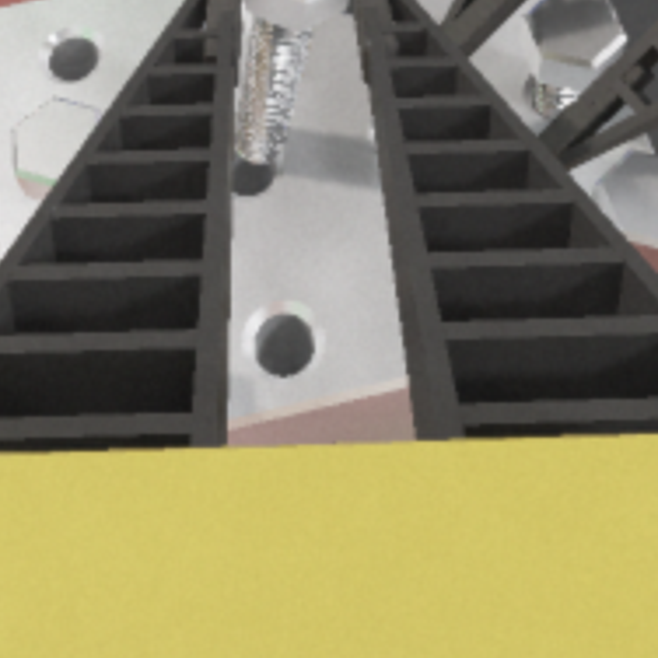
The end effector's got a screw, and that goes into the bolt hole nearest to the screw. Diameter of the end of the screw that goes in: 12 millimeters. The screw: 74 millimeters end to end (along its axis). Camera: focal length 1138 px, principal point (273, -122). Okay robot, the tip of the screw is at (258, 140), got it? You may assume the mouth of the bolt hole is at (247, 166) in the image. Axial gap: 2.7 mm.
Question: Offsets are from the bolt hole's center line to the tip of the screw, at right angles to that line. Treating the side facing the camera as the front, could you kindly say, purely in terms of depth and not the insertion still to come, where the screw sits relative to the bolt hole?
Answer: Behind it
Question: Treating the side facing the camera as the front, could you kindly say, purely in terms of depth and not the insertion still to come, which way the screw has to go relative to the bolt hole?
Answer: Toward the front
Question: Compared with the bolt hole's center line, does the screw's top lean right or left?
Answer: right
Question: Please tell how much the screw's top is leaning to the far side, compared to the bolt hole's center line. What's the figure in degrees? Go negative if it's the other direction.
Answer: -3
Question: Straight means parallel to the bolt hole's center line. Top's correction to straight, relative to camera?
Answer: 3° away from the camera.
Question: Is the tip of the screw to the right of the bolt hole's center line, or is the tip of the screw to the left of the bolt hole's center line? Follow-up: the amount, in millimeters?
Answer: 3.4 mm right
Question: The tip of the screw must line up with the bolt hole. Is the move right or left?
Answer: left
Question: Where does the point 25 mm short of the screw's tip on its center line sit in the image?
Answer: (270, 85)
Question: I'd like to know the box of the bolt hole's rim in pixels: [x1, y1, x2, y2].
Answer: [219, 140, 275, 192]
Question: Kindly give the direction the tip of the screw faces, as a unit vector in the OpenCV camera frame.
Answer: [-0.11, 0.63, 0.76]
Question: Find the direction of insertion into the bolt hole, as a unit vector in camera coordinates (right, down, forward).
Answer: [0.08, 0.65, 0.76]
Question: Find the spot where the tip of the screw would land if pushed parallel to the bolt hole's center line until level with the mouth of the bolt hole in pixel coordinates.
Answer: (259, 146)
